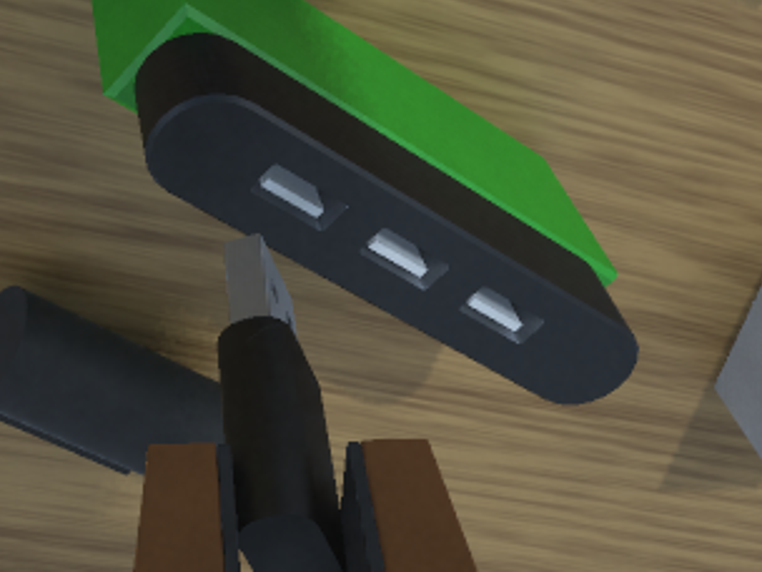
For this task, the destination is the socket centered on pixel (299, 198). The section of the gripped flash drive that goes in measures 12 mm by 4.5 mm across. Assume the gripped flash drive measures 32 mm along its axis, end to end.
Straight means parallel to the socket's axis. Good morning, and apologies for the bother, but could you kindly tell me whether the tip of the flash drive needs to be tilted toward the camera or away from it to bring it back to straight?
Away
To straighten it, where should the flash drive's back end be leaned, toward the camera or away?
It should be leaned toward the camera.
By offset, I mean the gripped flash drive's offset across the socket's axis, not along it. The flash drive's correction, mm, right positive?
7.2 mm
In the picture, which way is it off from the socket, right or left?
left
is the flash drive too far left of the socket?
yes
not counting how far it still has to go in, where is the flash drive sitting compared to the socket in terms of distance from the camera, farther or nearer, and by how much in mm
nearer, 2.3 mm
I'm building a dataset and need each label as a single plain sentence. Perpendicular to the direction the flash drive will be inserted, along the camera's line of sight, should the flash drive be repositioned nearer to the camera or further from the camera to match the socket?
It should be repositioned further from the camera.
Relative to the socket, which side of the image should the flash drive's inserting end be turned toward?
Left
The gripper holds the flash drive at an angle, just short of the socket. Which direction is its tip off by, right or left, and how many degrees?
Right, 6.5 degrees
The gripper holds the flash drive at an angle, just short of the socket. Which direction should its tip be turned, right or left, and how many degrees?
Left, 6.5 degrees
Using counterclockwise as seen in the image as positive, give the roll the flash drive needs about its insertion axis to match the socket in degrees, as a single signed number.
30.0
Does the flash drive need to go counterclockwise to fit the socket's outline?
Yes
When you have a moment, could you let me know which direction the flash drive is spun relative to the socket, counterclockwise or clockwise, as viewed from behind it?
Clockwise
